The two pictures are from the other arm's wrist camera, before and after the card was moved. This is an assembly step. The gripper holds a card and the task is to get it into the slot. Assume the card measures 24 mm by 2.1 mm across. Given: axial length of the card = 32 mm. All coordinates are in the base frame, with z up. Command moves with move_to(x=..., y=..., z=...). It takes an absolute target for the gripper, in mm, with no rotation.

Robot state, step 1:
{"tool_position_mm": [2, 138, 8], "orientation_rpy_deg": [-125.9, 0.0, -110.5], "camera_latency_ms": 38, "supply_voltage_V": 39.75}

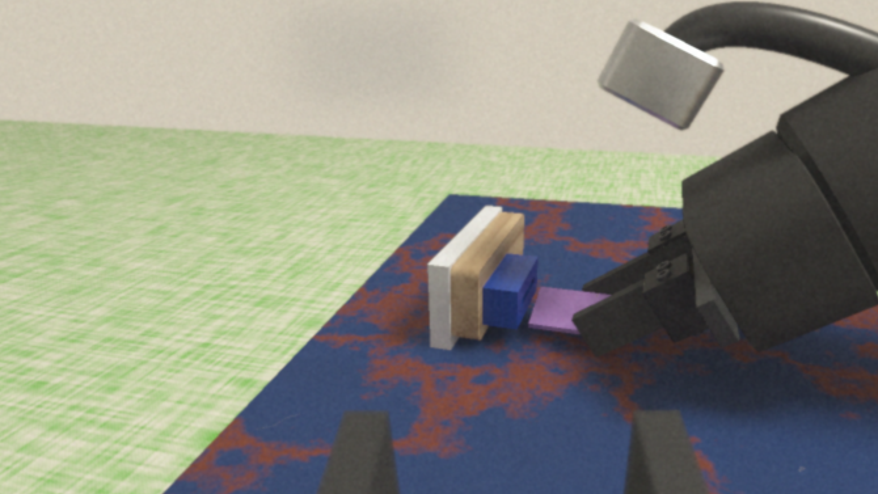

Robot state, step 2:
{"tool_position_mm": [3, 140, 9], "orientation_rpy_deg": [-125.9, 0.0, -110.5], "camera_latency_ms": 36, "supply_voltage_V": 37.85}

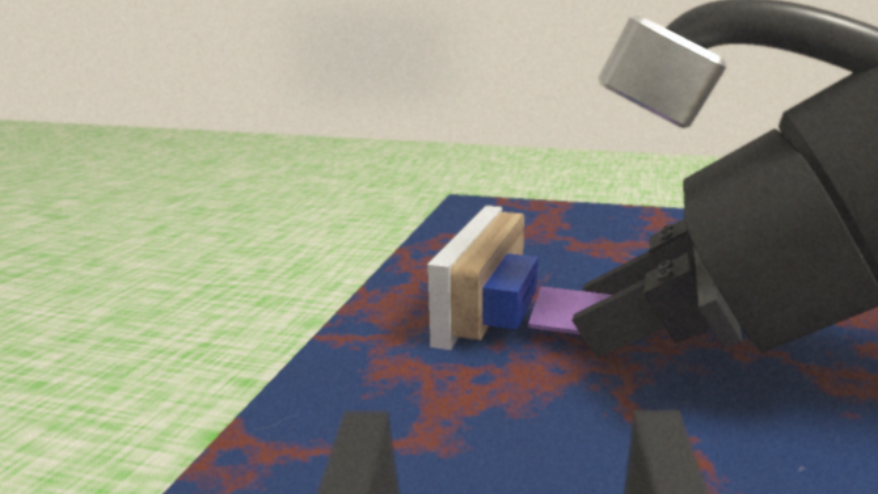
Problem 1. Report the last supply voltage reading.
37.85 V
